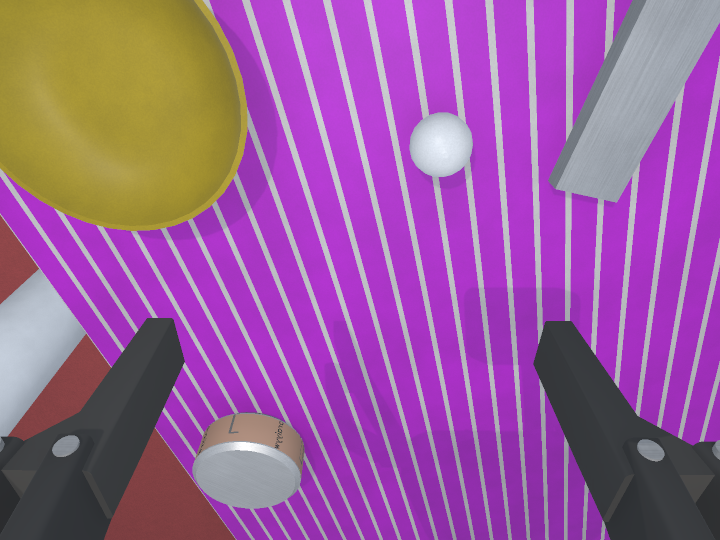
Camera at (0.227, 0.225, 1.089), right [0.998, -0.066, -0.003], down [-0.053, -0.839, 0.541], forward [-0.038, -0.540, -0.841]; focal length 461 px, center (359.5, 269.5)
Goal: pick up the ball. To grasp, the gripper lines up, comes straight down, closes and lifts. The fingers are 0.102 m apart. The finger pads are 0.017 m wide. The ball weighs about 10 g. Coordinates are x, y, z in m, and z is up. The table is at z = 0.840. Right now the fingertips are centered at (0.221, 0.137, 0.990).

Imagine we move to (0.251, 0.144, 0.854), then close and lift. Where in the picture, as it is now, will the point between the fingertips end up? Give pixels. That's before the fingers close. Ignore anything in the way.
(417, 154)

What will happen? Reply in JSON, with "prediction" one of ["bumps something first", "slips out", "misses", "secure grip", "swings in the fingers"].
{"prediction": "secure grip"}
